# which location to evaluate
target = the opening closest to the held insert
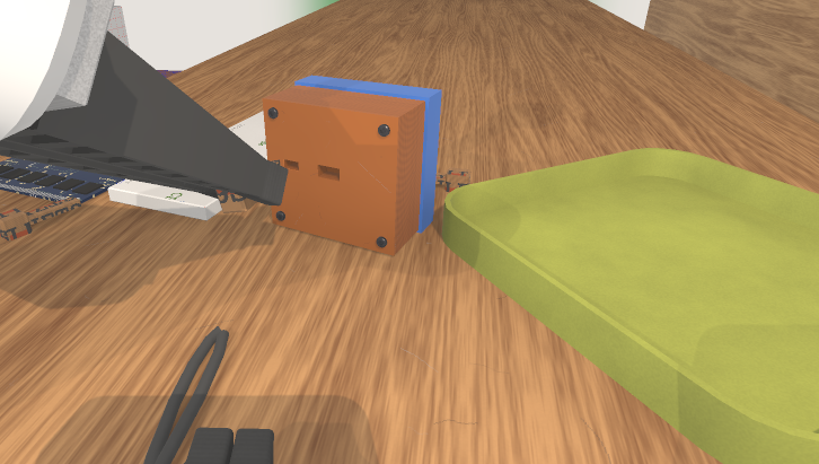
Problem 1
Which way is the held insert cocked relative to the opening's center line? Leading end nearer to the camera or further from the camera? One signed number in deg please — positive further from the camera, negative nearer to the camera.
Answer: +10.6

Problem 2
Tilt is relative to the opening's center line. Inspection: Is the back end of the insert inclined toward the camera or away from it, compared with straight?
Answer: The back end is inclined 10.6° toward the camera.

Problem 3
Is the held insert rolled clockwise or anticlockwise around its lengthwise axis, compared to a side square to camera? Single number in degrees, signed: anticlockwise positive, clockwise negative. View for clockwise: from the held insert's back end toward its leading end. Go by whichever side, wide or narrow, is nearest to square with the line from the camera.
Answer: -28.3

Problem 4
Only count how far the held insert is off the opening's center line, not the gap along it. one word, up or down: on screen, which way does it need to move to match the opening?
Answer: down

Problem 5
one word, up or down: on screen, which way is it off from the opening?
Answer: up

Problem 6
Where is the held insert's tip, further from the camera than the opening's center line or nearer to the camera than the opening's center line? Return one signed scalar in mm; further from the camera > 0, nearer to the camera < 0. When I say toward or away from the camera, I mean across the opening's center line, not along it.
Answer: -2

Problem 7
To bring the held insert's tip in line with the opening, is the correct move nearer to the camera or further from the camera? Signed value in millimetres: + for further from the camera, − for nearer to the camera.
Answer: +2

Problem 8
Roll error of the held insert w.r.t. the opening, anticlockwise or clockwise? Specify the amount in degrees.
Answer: 12.5 degrees anticlockwise
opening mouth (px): [291, 165]
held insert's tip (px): [273, 164]
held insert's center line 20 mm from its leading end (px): [251, 182]
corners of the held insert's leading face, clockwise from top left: [264, 161], [279, 159], [282, 167], [266, 169]
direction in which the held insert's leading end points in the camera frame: [0.30, -0.43, 0.85]
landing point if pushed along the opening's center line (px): [290, 155]
